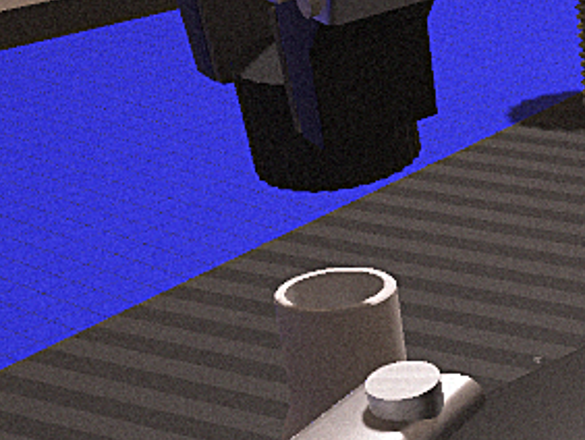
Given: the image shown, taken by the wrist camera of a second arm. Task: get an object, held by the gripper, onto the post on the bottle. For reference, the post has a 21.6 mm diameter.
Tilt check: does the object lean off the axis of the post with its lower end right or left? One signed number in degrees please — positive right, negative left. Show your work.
Lower end at [339, 157]
10 mm back along its center line: [327, 101]
If it were straight, that would be at [330, 99]
The difference has a component of 3.5 px left
At about 6.2 px/mm, that's 3.5 / 6.2 = 0.6 mm
Its rear end leans asin(0.6 / 10) = 3° that way, so its lower end points right
Final answer: 3
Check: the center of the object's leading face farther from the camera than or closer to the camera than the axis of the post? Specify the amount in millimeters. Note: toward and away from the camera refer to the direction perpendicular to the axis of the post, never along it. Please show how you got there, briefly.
Lower end at [339, 157], post at [335, 288]
Gap along the axis ≈ 26.7 mm
Pushed straight on, it lands at [360, 303]
Its miss has a component of 17.5 px closer to the camera
Scale that way ≈ 2.06 px/mm
Offset = 17.5 / 2.06 = 8.5 mm
Final answer: Closer, 8.5 mm
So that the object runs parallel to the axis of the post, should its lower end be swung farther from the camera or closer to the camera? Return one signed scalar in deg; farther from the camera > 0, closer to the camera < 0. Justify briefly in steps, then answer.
If it were straight, the object would be seen about 73° from end-on
It's seen about 68° from end-on
Its rear end leans 73 - 68 = 5° closer to the camera, so its lower end points farther from the camera
Final answer: -5
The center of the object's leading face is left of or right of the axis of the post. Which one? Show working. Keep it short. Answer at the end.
Lower end at [339, 157], post at [335, 288]
Gap along the axis ≈ 26.7 mm
Pushed straight on, it lands at [360, 303]
Its miss has a component of 23.1 px right
Scale that way ≈ 5.78 px/mm
Offset = 23.1 / 5.78 = 4.0 mm
Final answer: Right
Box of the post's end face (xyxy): [276, 267, 393, 311]
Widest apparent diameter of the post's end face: 118 px
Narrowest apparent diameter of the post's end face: 41 px
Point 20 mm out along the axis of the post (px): [318, 182]
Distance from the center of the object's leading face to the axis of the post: 9.4 mm
